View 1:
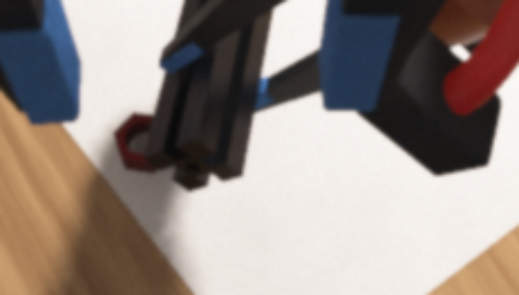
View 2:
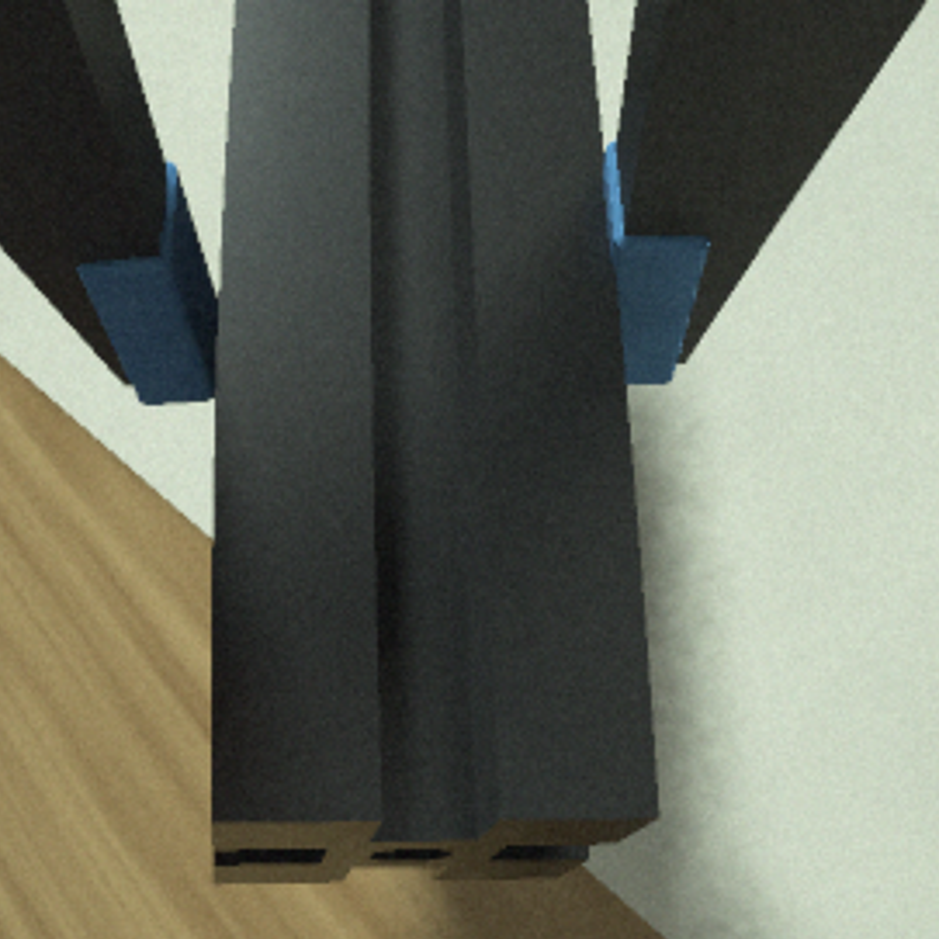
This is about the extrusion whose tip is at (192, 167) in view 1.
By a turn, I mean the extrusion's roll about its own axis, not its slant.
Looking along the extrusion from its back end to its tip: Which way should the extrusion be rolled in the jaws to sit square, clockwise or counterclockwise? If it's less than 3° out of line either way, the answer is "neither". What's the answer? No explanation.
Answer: clockwise
